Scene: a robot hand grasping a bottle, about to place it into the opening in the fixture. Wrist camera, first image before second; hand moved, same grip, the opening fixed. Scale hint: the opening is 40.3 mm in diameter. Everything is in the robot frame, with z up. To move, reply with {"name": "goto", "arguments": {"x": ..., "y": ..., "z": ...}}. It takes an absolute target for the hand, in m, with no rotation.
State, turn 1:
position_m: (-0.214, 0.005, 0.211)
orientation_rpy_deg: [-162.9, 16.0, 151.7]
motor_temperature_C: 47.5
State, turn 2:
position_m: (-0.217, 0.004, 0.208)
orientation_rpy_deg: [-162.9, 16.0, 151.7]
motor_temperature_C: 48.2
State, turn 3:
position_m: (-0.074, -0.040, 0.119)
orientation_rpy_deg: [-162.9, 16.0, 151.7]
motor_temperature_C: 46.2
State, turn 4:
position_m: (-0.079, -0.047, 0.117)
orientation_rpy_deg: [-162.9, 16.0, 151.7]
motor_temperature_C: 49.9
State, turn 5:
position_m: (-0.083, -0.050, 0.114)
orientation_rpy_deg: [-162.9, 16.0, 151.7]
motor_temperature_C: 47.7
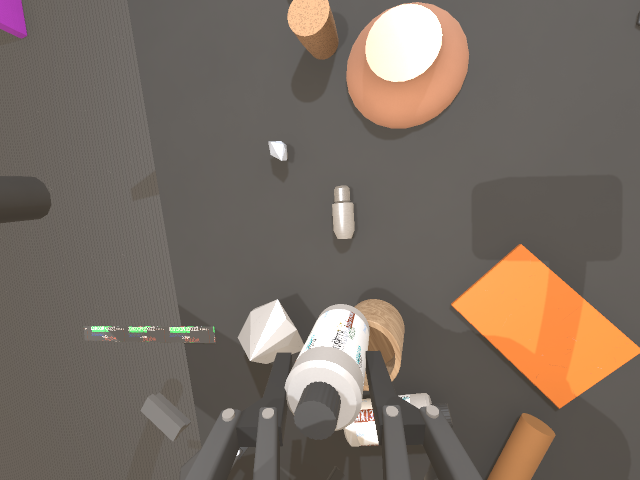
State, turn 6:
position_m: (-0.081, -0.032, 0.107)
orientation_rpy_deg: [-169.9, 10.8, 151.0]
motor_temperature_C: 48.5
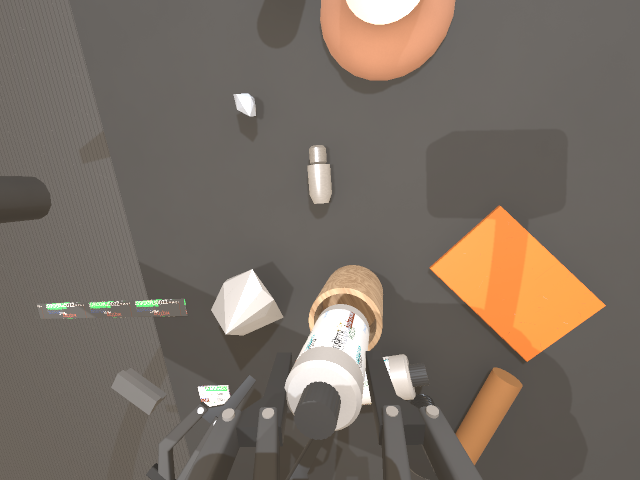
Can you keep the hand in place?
{"name": "goto", "arguments": {"x": -0.081, "y": -0.032, "z": 0.107}}
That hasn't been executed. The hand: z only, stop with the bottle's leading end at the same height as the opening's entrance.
{"name": "goto", "arguments": {"x": -0.081, "y": -0.032, "z": 0.099}}
